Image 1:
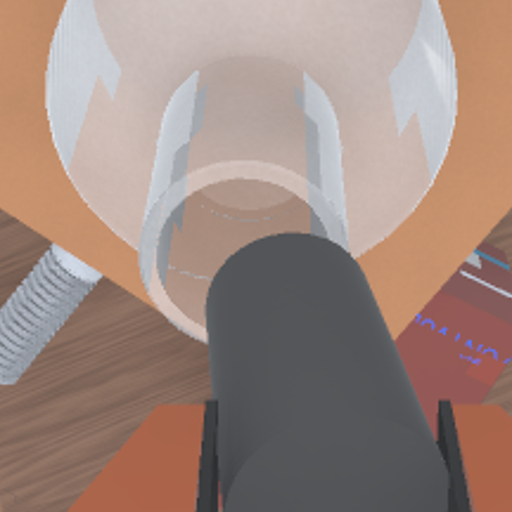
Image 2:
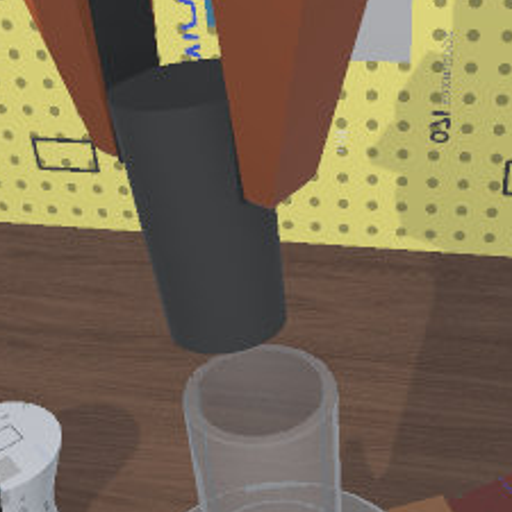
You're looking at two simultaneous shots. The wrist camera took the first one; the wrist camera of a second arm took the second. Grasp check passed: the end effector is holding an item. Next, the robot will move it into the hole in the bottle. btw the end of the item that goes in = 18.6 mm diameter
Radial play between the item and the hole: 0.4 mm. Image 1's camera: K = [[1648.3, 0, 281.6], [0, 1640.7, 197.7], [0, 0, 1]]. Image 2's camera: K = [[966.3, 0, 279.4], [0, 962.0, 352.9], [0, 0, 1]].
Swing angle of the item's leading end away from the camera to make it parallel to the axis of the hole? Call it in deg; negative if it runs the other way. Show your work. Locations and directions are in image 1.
Leading end at (288, 306)
30 mm back along its center line: (330, 474)
If it were straight, that would be at (289, 462)
The difference has a component of 13.0 px farther from the camera
At about 9.71 px/mm, that's 13.0 / 9.71 = 1.3 mm
Its tail end leans asin(1.3 / 30) = 2° that way, so its leading end points closer to the camera
Answer: 2

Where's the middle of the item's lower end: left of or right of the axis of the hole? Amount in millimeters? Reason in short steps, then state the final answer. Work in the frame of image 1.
Leading end at (288, 306), hole at (243, 259)
Gap along the axis ≈ 11.1 mm
Pushed straight in, it lands at (287, 260)
Its miss has a component of 44.0 px right
Scale that way ≈ 9.08 px/mm
Offset = 44.0 / 9.08 = 4.8 mm
Answer: Right, 4.8 mm

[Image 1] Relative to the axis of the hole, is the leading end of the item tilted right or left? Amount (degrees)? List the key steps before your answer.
Leading end at (288, 306)
30 mm back along its center line: (330, 474)
If it were straight, that would be at (289, 462)
The difference has a component of 41.5 px right
At about 11.43 px/mm, that's 41.5 / 11.43 = 3.6 mm
Its tail end leans asin(3.6 / 30) = 7° that way, so its leading end points left
Answer: Left, 7 deg
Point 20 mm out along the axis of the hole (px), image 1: (239, 345)
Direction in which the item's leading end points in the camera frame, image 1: [-0.12, -0.44, 0.89]
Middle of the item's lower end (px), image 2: (228, 321)
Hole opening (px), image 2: (259, 391)
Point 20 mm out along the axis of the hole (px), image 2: (248, 282)
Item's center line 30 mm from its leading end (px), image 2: (191, 124)
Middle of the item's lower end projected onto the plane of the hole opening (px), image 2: (235, 378)

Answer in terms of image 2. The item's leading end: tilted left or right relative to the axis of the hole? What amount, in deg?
Right, 3 deg

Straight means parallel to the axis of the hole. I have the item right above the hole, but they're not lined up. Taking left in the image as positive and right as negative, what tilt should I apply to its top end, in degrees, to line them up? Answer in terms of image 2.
-3°

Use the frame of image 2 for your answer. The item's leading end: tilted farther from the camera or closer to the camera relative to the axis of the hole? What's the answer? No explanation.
Closer

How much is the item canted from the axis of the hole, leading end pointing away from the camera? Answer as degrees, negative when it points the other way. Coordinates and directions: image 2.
-7
